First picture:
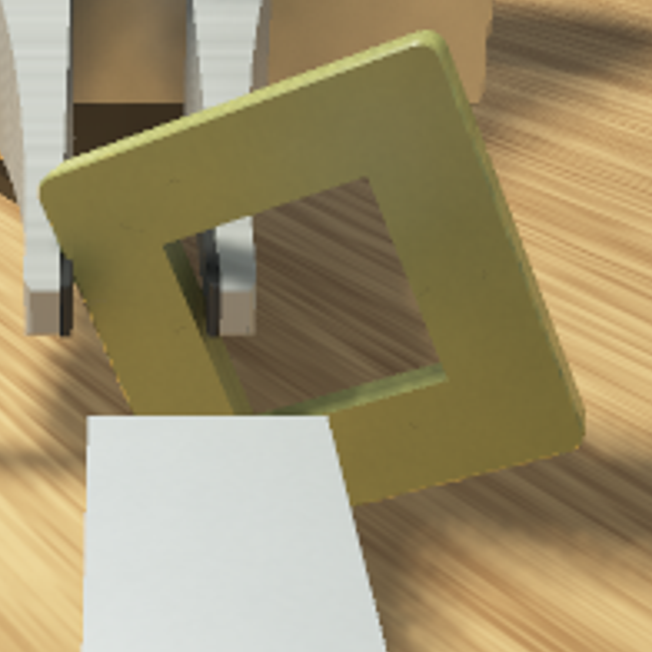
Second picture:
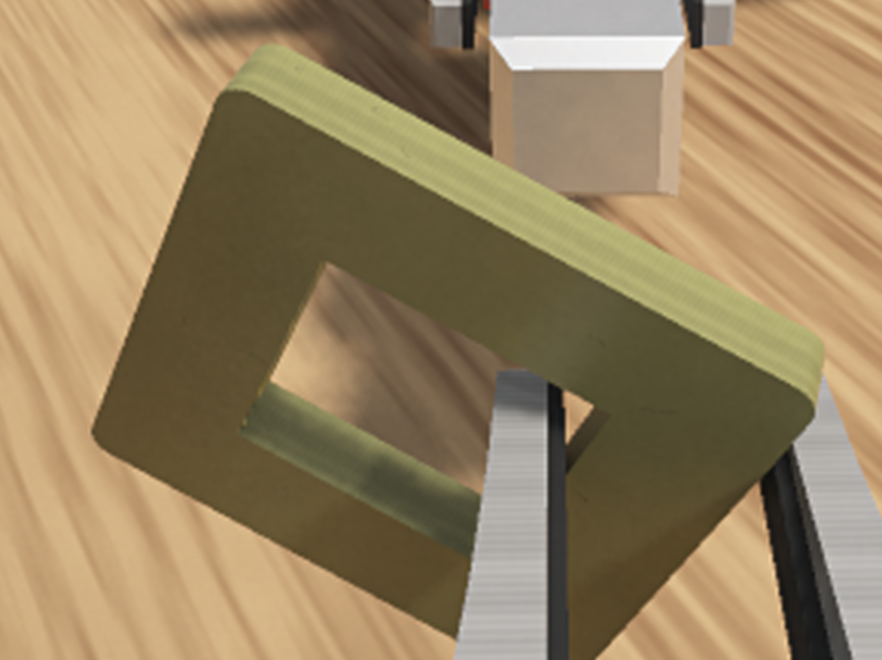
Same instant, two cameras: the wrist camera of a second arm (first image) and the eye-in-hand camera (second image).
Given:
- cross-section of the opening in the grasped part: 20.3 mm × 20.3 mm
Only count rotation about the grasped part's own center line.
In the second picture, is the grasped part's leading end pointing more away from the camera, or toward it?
away
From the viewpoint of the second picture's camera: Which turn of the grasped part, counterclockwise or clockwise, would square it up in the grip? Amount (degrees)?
24° counterclockwise
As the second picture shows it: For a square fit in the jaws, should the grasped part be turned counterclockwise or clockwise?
counterclockwise
